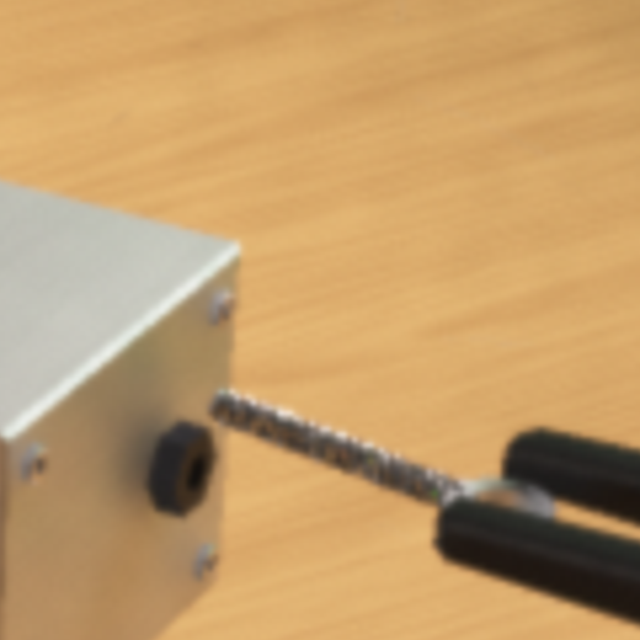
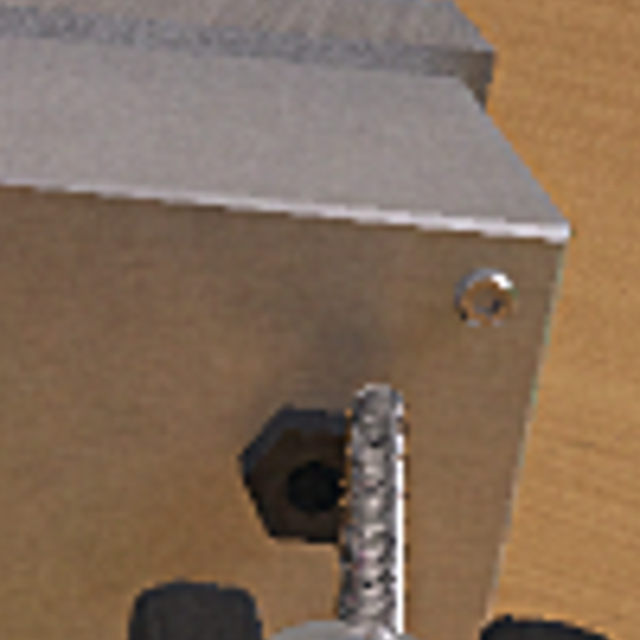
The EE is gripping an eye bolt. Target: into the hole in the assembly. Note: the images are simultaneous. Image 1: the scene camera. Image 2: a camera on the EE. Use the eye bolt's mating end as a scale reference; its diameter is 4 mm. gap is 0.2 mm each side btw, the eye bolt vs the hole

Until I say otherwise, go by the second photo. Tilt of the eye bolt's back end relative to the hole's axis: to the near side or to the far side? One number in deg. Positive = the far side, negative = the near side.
-4

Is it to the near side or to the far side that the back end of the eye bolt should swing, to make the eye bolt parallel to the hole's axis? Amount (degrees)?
4° to the far side

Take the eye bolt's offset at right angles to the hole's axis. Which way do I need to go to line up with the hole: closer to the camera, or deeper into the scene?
Deeper into the scene.

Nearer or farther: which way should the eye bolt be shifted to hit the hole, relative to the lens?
Farther

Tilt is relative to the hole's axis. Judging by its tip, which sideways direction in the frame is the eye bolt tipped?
Right

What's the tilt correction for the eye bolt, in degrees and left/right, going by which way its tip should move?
9° left

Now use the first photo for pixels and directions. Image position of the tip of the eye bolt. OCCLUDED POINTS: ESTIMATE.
(217, 404)

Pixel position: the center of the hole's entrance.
(196, 473)

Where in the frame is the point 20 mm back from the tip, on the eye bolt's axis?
(365, 462)

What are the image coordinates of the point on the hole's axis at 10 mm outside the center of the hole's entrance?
(277, 496)

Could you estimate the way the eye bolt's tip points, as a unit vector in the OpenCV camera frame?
[-0.78, -0.38, 0.50]

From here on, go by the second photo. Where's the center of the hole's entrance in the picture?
(313, 488)

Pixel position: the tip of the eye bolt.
(378, 409)

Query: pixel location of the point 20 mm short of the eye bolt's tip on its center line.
(372, 542)

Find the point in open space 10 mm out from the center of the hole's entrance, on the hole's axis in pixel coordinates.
(331, 558)

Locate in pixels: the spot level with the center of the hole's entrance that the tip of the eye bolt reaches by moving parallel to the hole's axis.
(377, 406)

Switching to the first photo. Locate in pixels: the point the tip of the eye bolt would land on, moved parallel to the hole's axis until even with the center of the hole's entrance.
(214, 403)
